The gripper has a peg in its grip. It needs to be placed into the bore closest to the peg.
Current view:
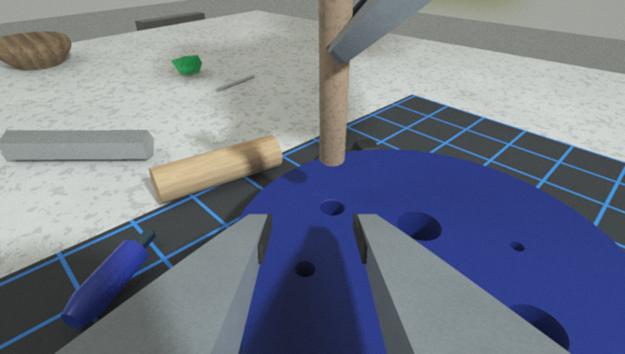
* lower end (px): [332, 158]
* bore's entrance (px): [332, 207]
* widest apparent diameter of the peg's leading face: 25 px
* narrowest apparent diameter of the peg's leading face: 16 px
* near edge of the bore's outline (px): [331, 214]
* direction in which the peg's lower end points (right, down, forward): [0.02, 0.74, 0.68]
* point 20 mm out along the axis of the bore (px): [335, 165]
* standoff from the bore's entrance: 21.9 mm
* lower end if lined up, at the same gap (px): [335, 161]
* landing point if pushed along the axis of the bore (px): [329, 203]
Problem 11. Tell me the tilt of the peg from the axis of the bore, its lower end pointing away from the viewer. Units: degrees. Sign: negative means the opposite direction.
8.7
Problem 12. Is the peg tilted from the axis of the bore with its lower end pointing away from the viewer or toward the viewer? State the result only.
away
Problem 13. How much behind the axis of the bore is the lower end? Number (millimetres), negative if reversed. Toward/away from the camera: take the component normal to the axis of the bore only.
2.1
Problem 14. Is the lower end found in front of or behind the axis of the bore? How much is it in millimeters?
2.1 mm behind
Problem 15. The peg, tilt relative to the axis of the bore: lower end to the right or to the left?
right
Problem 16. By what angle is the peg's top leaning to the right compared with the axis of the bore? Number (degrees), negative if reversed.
-1.5
